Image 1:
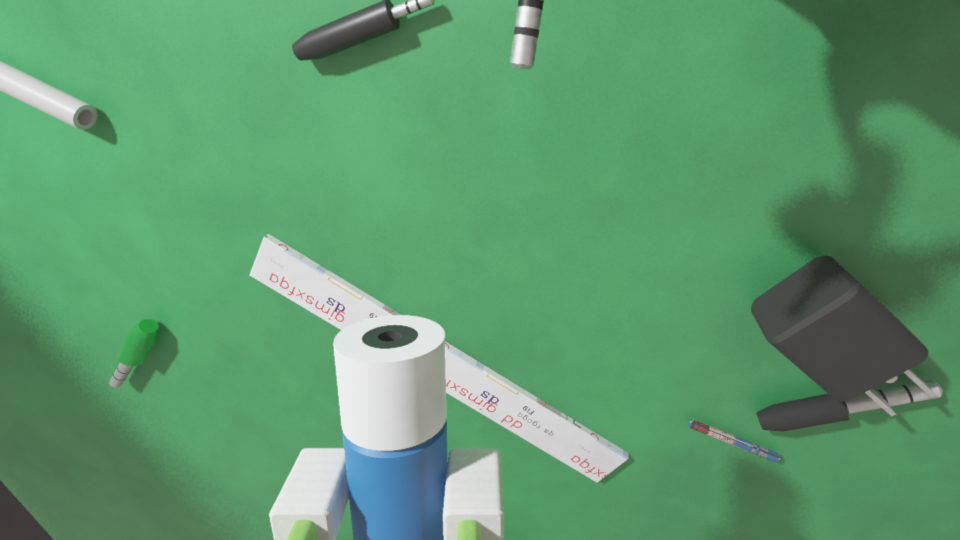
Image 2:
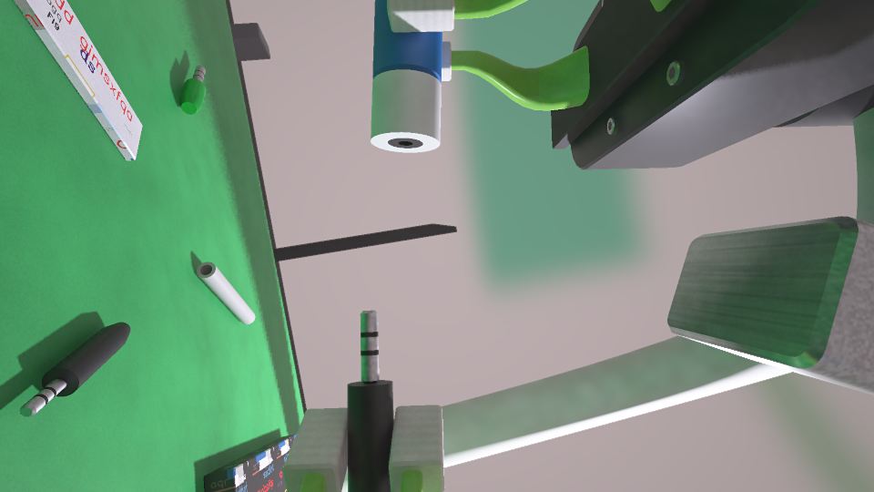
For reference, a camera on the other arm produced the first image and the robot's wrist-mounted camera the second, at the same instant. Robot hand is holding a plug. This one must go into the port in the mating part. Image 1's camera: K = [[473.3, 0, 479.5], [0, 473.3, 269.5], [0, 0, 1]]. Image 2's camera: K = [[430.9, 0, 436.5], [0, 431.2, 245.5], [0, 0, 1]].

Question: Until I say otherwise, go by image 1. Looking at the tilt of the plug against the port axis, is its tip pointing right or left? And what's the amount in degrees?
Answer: left, 7°
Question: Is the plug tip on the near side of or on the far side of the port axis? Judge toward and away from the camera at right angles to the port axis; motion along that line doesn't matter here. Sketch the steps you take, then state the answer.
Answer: Image 1: tip at (521, 68), port at (390, 336)
Image 2: tip at (369, 310), port at (405, 143)
Let g be the gap along the axis, d the offset away from image 1's camera, and s the offset to the right in image 1
s ≈ 20.7 mm
In image 1 it looks 36.8 mm out along the axis: 0.91 g + 0.41 d - 0.06 s = 36.8
In image 2 it looks -6.4 mm across the axis (right is positive): -0.99 d - 0.15 s = -6.4
Solving: g = 40.3 mm, d = 3.3 mm
Final answer: far side
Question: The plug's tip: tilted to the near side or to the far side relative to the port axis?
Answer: far side
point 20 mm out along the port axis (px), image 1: (382, 213)
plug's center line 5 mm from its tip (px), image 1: (526, 30)
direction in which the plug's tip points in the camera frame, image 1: [-0.13, 0.93, 0.36]
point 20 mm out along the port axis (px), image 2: (403, 221)
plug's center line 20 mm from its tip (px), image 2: (370, 415)
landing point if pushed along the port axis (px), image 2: (374, 114)
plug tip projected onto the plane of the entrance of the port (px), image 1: (515, 324)
